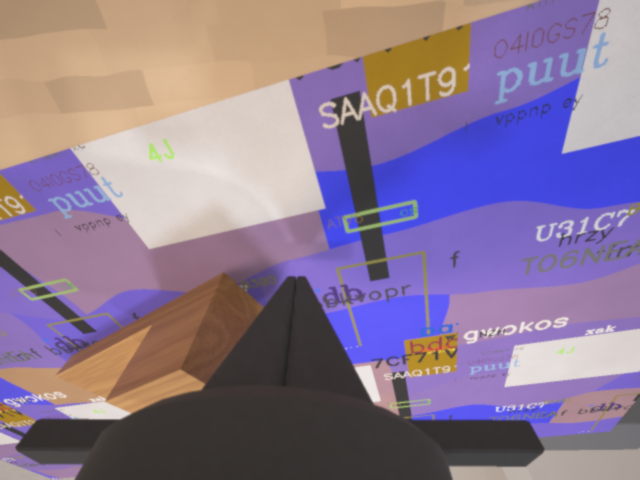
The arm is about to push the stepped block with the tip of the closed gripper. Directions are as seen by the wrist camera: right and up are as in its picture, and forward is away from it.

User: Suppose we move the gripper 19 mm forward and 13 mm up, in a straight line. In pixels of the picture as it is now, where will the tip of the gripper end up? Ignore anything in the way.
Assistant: (301, 246)

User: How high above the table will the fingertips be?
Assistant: -8 mm

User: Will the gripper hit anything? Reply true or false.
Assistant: true
